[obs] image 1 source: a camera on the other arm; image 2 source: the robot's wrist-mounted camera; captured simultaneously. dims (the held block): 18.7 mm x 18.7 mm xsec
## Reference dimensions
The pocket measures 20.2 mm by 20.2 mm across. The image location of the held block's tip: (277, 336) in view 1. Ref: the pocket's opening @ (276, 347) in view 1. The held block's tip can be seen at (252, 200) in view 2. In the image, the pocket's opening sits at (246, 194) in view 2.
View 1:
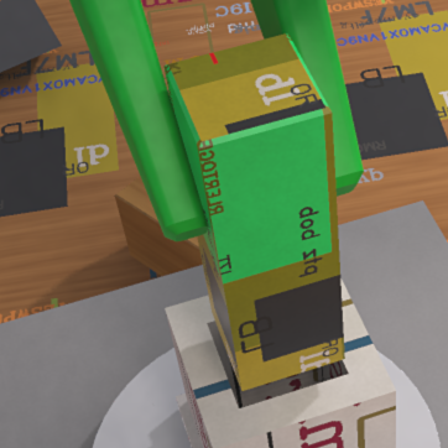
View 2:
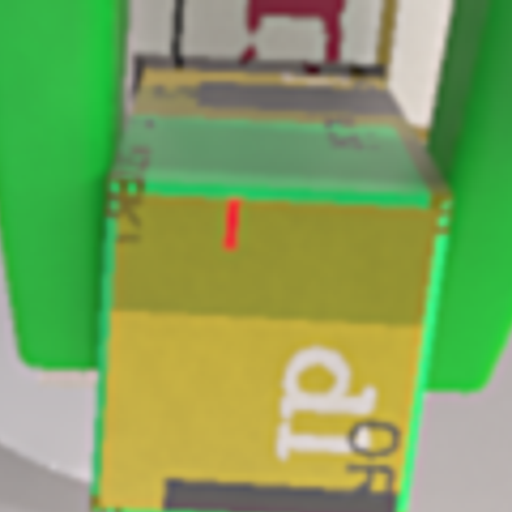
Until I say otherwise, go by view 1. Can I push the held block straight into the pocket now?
Yes. It's lined up and straight, so guide it straight in.
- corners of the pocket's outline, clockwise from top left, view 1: (206, 323), (310, 291), (348, 373), (238, 408)
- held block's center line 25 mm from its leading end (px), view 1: (265, 241)
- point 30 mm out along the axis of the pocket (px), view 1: (261, 233)
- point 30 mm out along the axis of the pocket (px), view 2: (250, 263)
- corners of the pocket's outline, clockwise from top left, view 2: (133, 53), (387, 64), (354, 327), (116, 314)
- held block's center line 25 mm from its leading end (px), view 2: (255, 258)
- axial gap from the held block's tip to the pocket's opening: 3.0 mm
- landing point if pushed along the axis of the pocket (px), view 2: (252, 194)
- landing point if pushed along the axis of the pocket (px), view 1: (278, 347)
